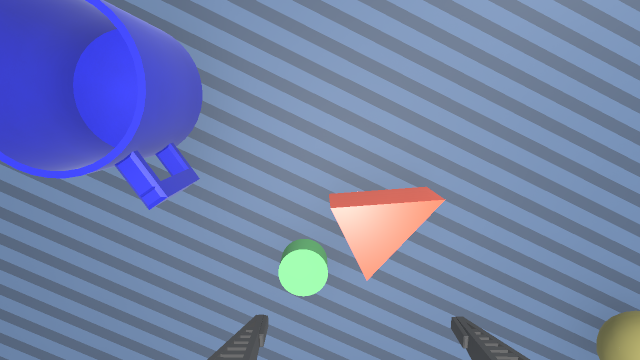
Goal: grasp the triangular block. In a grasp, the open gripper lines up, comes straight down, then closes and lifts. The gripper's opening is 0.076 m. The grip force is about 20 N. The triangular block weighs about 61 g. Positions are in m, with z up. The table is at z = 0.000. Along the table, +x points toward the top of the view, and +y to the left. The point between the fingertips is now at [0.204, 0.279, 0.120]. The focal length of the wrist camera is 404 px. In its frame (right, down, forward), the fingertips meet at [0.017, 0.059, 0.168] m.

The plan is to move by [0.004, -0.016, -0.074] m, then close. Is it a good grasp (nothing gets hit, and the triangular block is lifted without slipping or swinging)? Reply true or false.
false

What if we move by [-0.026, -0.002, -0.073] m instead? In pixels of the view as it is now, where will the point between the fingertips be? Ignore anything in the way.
[349, 299]

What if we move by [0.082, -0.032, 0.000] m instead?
[445, 122]
